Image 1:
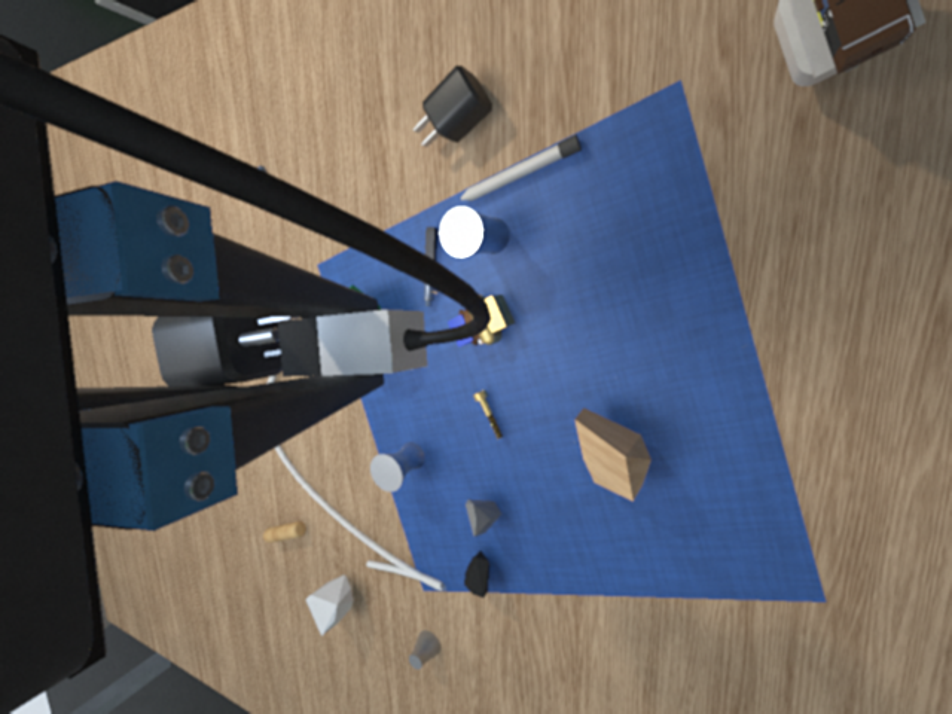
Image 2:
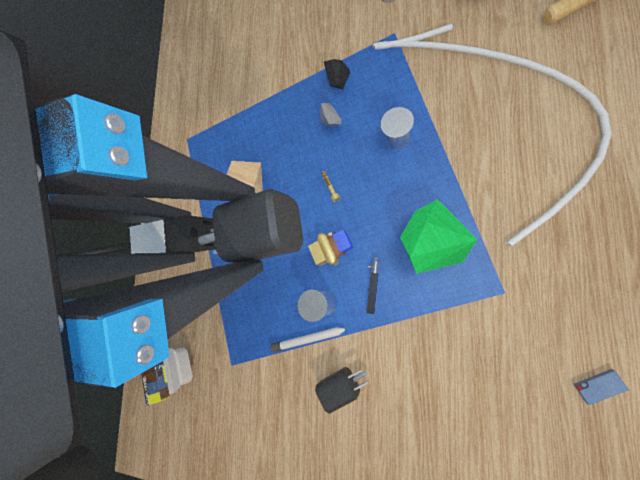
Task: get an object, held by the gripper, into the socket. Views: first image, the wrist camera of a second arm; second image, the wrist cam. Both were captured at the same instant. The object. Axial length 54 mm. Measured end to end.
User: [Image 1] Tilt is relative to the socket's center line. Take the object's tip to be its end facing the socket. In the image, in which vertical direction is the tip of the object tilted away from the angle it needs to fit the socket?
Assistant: Up

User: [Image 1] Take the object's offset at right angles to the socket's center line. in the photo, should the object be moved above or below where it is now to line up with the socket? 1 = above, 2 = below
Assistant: 2

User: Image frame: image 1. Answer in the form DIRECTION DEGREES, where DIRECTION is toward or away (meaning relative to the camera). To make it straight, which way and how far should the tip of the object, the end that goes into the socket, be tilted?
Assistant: toward 2
